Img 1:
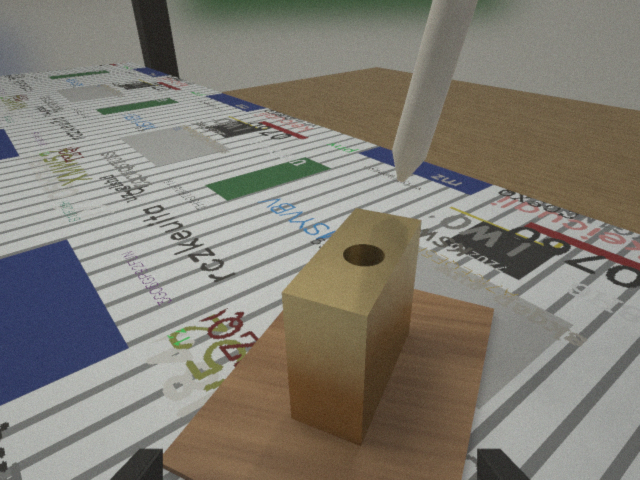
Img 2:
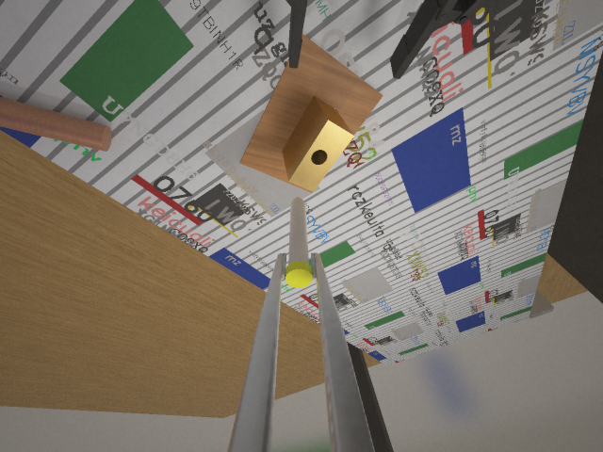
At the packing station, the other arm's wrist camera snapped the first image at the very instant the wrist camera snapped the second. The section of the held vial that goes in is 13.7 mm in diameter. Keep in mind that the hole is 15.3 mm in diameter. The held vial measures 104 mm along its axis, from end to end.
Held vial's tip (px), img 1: [401, 179]
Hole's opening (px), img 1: [363, 254]
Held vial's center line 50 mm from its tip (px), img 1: [438, 56]
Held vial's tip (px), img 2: [297, 198]
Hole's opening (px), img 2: [319, 157]
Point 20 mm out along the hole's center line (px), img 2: [324, 169]
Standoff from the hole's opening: 14.0 mm
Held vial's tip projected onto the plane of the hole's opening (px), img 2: [295, 189]
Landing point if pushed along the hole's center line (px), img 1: [398, 210]

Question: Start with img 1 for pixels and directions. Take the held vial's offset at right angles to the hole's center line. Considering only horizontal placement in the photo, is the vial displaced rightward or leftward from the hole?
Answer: It's displaced rightward.

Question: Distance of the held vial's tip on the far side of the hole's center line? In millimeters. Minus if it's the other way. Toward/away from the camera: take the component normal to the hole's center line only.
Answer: 38.1

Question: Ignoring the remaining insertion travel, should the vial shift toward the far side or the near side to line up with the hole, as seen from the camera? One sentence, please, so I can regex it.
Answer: It should shift toward the near side.

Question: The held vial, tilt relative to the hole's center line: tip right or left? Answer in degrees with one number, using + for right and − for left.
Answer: -10

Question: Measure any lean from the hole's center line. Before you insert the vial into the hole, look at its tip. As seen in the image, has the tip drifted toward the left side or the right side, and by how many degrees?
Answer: The left side, 10 degrees

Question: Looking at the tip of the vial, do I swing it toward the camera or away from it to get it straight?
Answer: Toward

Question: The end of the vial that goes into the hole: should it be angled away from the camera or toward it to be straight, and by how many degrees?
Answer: Toward the camera, 7°
